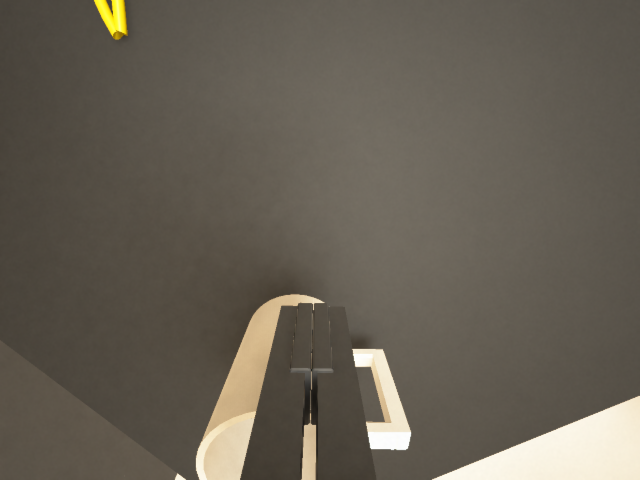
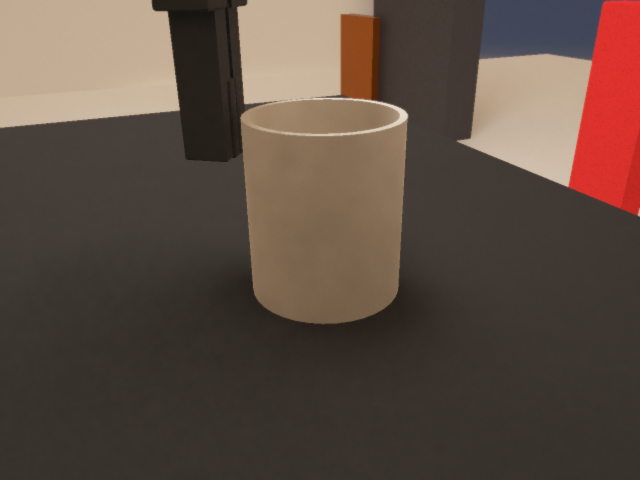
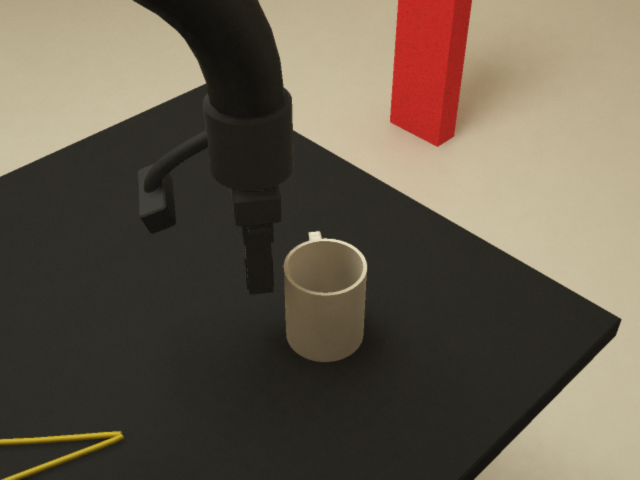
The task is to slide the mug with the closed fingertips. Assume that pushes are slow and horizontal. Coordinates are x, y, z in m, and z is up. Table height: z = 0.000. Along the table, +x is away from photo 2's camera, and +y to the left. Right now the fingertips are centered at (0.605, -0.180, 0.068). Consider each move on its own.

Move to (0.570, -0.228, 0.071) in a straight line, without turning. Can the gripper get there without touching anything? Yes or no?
No

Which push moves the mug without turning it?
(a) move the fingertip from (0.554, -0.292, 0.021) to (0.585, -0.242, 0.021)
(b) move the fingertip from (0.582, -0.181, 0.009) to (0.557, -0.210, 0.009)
(a)

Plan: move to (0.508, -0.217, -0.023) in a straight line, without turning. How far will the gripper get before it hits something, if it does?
About 0.025 m

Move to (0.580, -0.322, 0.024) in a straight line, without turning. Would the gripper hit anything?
Yes

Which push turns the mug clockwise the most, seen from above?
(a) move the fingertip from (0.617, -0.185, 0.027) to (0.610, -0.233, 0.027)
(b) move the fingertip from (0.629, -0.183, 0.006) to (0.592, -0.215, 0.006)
(a)
